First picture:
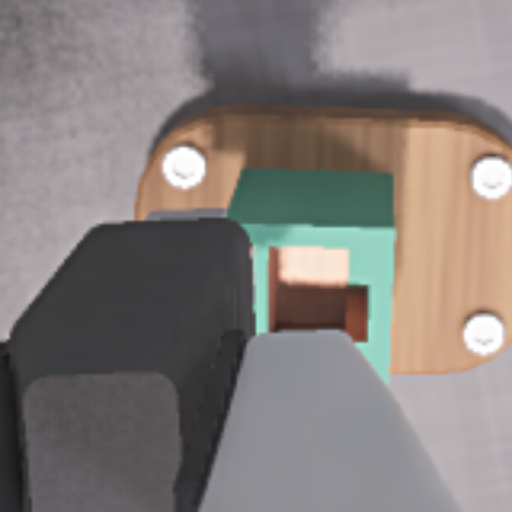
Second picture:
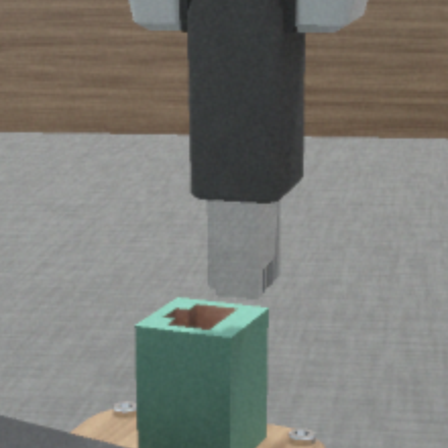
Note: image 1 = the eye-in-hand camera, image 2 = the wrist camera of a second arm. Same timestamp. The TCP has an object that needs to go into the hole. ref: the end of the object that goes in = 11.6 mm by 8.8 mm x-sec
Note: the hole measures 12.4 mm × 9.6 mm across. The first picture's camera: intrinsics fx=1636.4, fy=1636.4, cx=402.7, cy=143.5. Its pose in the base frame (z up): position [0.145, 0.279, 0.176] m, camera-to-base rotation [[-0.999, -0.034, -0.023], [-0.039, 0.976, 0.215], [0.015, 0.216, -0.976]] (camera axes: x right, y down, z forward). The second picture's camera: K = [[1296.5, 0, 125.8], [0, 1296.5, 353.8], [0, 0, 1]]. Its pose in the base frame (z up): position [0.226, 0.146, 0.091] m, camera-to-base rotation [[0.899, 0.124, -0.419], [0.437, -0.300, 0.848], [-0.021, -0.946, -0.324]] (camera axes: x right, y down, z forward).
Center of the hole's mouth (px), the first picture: (306, 311)
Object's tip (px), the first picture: (193, 272)
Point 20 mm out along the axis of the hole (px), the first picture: (295, 389)
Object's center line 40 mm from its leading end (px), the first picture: (122, 427)
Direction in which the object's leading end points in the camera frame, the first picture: [-0.01, -0.17, 0.99]
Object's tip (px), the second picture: (248, 286)
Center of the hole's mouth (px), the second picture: (202, 316)
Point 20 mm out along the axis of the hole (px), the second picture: (202, 192)
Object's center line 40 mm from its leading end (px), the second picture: (247, 12)
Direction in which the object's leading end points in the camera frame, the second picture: [0.04, 0.93, 0.36]
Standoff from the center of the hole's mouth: 7.5 mm
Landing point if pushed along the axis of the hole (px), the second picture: (247, 334)
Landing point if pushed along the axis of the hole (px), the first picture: (202, 248)
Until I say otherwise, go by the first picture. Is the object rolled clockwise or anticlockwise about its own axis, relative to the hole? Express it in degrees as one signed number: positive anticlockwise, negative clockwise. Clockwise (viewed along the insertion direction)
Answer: 5
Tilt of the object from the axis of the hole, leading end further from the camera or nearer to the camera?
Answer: Further
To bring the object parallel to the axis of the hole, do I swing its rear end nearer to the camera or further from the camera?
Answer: Further
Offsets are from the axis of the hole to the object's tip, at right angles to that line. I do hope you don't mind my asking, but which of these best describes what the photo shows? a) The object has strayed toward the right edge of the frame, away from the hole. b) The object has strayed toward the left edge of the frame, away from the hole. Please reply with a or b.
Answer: b
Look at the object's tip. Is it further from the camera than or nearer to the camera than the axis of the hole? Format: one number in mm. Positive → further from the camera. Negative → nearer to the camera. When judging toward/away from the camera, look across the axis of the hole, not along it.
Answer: -3.6
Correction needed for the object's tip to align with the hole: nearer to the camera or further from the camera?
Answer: Further
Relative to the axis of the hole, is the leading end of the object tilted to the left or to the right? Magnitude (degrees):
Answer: Right, 1°
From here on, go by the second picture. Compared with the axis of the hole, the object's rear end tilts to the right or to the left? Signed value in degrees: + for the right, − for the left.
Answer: -1
